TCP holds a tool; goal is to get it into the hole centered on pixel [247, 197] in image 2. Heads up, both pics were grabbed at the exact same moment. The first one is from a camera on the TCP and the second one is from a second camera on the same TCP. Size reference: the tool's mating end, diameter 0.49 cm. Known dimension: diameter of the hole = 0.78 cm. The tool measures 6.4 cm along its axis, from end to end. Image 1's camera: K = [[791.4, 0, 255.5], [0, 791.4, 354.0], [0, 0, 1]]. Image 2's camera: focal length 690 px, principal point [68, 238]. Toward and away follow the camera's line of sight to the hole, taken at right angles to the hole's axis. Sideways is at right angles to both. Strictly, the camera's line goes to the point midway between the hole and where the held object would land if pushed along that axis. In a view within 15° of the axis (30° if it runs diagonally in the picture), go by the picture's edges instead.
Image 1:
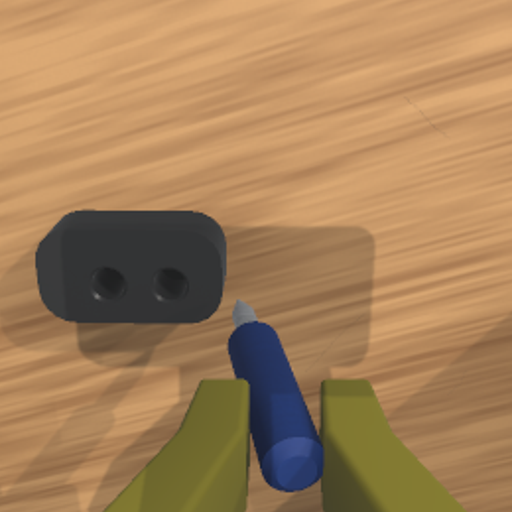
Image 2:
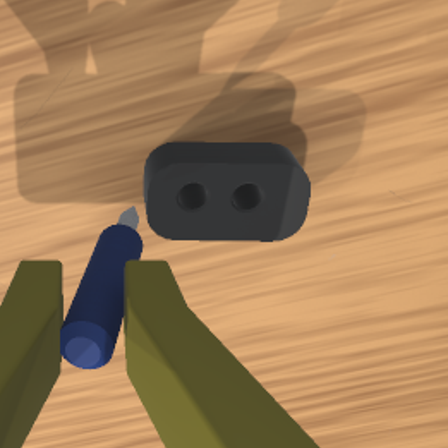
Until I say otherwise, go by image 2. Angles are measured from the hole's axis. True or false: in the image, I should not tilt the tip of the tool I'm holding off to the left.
False
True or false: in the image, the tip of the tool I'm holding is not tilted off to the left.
True
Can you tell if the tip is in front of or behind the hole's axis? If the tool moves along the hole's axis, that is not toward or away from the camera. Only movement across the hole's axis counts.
in front
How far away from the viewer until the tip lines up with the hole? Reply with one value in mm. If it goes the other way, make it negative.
10
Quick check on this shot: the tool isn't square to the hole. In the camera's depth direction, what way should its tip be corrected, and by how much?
Toward the camera, 6°
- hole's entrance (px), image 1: [107, 284]
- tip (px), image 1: [238, 300]
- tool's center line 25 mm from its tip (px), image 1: [256, 353]
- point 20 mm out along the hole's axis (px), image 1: [88, 319]
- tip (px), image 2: [133, 207]
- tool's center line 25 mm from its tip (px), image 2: [117, 251]
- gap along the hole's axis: 8 mm
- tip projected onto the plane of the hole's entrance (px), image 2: [132, 194]
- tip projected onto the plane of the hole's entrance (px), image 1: [240, 288]
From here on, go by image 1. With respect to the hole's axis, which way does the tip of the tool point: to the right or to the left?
left
